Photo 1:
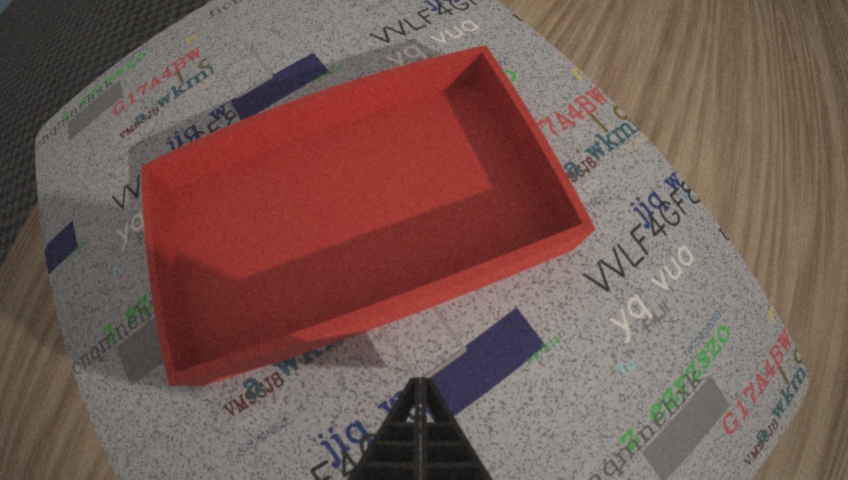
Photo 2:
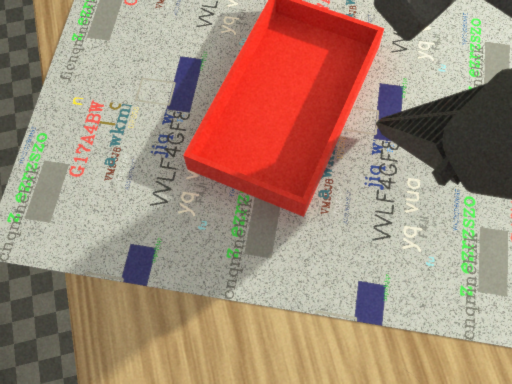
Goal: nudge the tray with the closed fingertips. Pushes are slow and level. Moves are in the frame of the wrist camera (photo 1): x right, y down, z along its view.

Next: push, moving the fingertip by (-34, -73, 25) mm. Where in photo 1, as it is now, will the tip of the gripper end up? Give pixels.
(335, 181)

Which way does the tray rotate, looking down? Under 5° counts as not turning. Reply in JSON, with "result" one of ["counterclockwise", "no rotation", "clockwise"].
{"result": "no rotation"}

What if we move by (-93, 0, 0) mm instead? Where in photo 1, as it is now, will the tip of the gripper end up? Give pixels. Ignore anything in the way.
(178, 370)

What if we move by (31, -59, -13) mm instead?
(525, 209)

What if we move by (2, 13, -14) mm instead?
(425, 443)
